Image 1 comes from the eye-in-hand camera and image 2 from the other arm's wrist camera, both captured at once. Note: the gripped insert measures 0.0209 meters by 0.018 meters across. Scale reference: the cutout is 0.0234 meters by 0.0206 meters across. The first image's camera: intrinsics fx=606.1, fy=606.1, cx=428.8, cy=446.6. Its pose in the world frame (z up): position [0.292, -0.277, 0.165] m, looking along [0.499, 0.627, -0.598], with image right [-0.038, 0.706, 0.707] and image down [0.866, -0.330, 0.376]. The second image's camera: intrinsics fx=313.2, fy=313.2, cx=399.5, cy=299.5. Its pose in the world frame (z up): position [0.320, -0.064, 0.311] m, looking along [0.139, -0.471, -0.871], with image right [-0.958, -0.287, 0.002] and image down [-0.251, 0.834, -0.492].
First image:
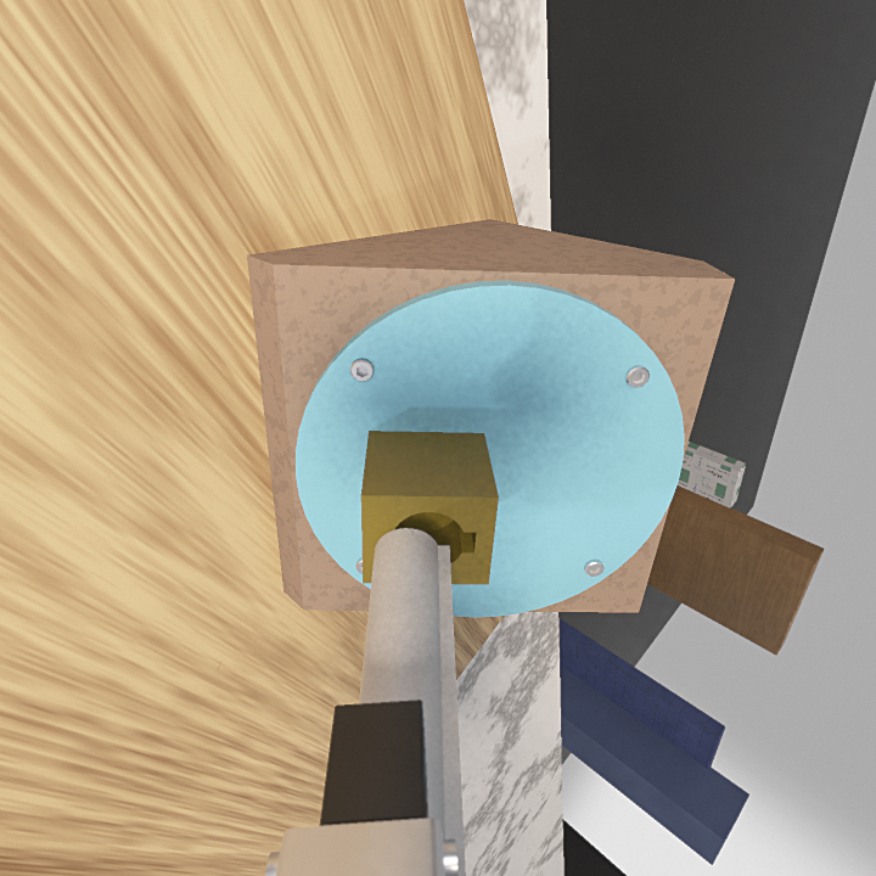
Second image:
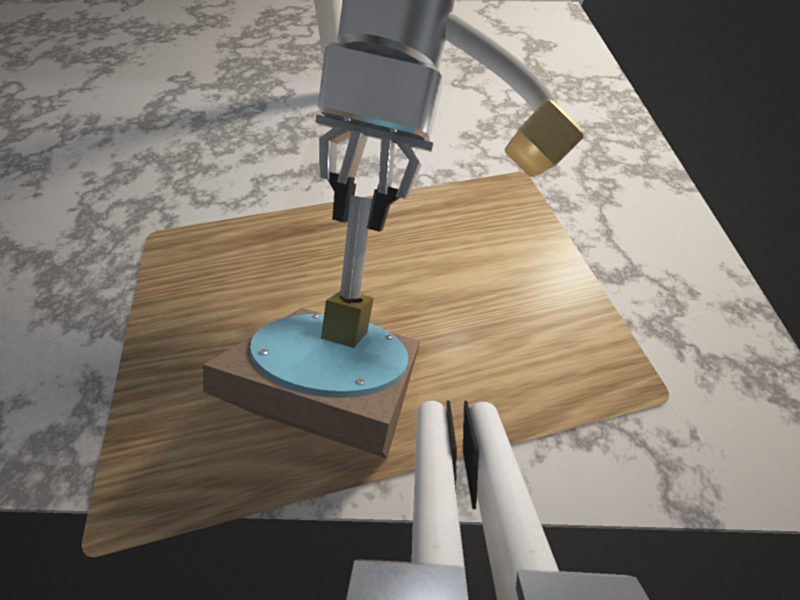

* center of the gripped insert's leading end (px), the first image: (407, 553)
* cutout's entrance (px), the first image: (428, 542)
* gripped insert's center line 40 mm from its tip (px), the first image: (402, 676)
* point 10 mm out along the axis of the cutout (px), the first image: (429, 566)
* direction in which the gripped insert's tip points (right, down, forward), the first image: [-0.01, -0.54, 0.84]
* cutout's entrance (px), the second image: (351, 298)
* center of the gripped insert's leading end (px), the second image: (350, 295)
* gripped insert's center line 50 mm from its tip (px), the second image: (356, 238)
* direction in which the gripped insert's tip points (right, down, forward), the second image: [-0.16, 0.95, 0.28]
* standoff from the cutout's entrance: 1 mm
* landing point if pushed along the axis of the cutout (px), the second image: (349, 295)
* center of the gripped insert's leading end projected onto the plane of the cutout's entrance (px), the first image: (407, 551)
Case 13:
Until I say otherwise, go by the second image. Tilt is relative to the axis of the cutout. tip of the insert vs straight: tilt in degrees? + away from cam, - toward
-2.1°
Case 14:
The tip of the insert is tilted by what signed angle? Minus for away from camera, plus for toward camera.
+2.1°
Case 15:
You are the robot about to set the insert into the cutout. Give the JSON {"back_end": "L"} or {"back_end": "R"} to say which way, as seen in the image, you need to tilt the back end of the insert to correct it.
{"back_end": "R"}
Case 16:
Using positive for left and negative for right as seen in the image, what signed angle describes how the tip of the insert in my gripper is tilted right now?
-2.3°
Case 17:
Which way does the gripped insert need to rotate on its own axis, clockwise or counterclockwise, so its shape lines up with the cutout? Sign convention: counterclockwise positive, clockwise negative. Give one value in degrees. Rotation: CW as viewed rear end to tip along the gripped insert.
-4.5
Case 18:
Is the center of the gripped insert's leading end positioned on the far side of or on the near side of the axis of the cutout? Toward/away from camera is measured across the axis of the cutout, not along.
far side
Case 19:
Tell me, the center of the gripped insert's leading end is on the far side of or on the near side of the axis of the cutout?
far side
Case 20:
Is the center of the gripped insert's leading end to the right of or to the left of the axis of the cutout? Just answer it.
left
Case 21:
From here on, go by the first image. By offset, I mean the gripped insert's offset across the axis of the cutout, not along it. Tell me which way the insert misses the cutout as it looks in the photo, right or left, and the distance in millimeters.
Left, 6 millimeters
